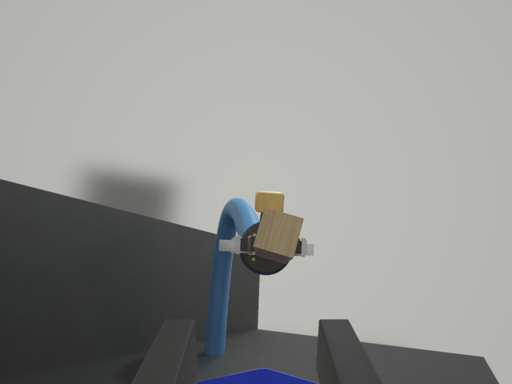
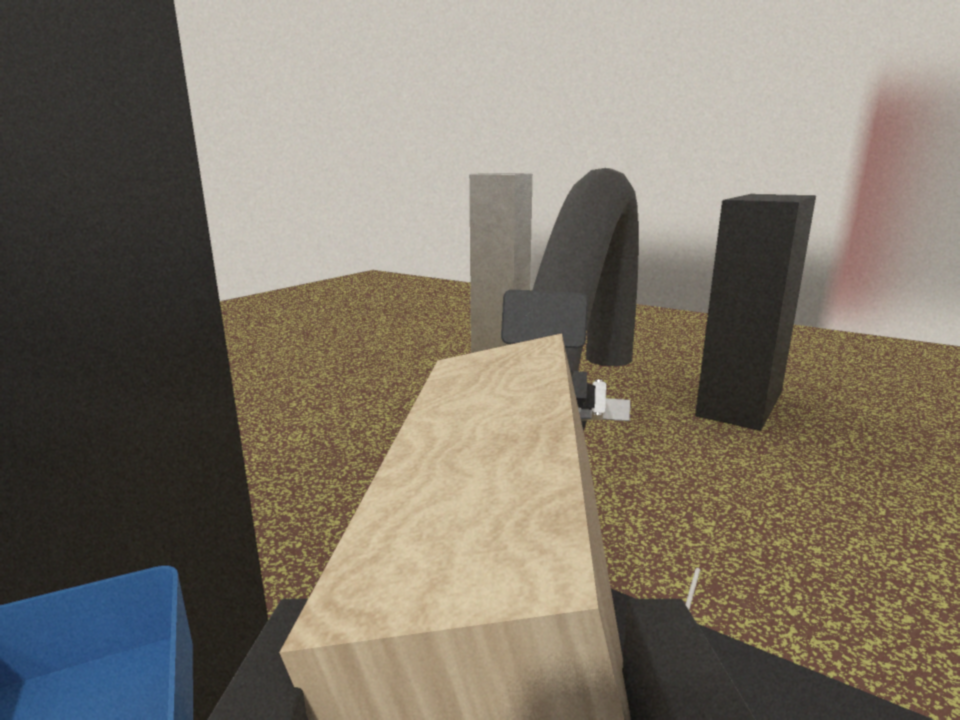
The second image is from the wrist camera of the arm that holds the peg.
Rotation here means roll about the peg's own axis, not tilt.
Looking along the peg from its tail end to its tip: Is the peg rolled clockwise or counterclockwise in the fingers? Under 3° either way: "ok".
counterclockwise
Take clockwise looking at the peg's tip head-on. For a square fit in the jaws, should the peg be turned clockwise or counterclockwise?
counterclockwise
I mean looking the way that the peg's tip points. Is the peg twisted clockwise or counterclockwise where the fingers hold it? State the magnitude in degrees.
14° counterclockwise
